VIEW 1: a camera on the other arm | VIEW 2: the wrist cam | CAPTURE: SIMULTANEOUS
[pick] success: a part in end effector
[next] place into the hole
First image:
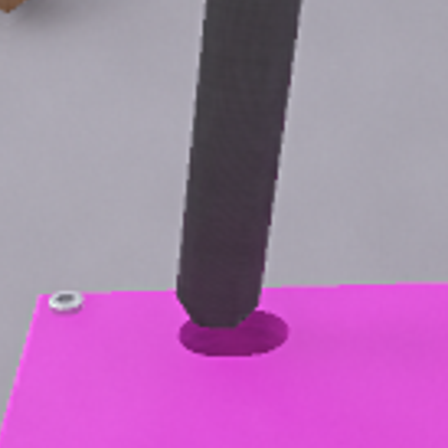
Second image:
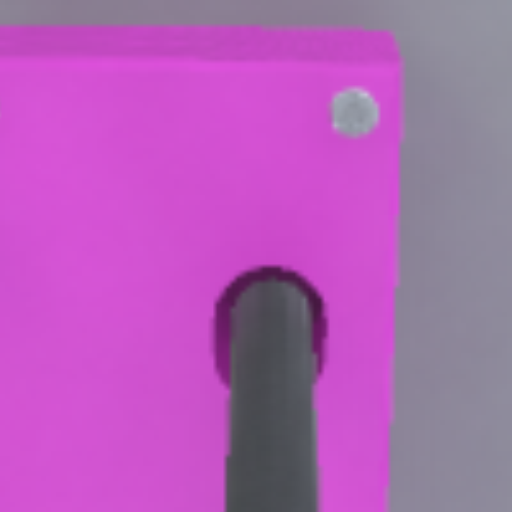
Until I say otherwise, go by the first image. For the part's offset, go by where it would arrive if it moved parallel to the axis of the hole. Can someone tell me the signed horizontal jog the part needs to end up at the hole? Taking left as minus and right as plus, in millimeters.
+2.7 mm

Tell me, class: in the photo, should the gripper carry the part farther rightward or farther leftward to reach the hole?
It should carry it farther rightward.

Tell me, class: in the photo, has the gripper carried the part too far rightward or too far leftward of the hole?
It has carried it too far leftward.

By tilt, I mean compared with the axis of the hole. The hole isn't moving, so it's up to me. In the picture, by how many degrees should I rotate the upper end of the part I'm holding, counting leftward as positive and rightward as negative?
9°

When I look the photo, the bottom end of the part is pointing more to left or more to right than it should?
left
